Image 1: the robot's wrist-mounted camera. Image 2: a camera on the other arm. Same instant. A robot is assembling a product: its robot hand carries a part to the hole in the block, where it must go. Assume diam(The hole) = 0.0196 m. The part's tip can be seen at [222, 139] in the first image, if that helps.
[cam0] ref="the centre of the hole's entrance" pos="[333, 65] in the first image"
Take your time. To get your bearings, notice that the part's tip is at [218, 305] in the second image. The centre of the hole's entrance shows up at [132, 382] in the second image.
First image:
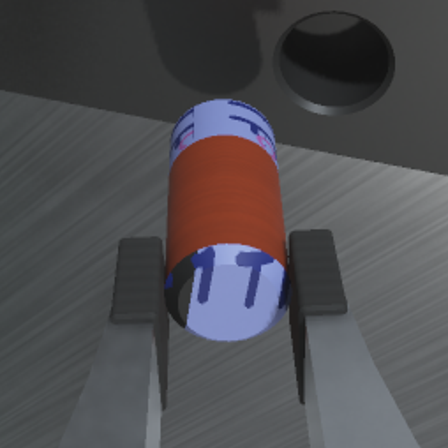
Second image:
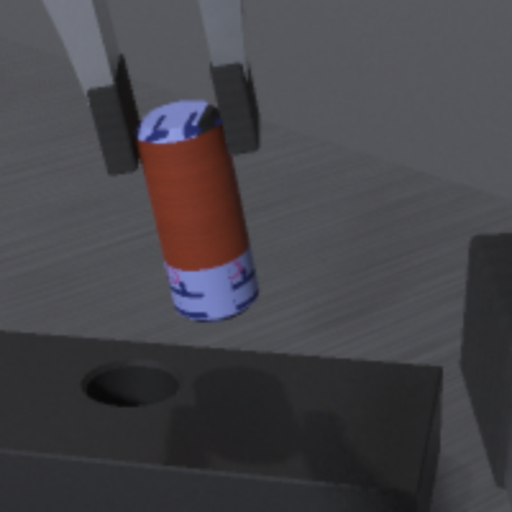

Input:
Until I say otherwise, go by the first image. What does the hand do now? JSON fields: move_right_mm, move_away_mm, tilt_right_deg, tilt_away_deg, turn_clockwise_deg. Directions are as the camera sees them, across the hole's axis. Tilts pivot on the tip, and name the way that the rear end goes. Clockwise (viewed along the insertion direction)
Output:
{"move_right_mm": 17.0, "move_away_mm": -9.3, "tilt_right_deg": -9, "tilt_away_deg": 6, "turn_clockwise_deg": 0}
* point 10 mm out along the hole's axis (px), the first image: [329, 96]
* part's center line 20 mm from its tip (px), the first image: [224, 205]
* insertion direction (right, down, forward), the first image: [0.15, -0.65, 0.74]
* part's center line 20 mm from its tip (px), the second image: [200, 221]
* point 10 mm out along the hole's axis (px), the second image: [130, 339]
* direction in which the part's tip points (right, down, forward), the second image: [0.21, 0.89, 0.41]
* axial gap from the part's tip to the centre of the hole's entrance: 15 mm
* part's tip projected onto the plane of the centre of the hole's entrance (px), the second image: [220, 368]
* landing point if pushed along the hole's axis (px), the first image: [233, 92]
